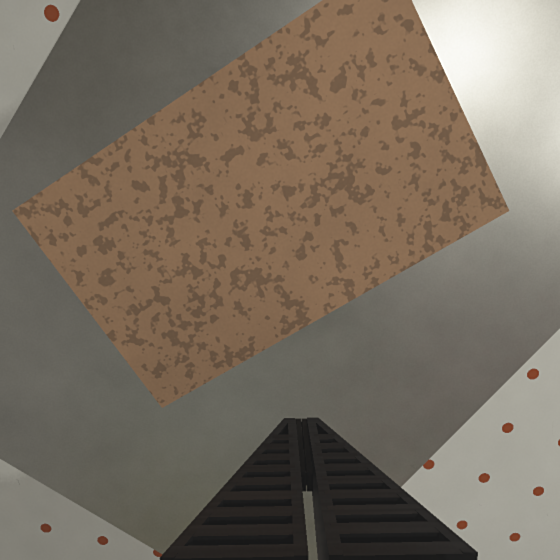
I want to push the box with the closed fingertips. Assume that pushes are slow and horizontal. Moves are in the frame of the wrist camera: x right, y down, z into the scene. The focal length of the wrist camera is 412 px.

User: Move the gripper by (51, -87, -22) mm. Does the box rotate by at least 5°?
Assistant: Yes
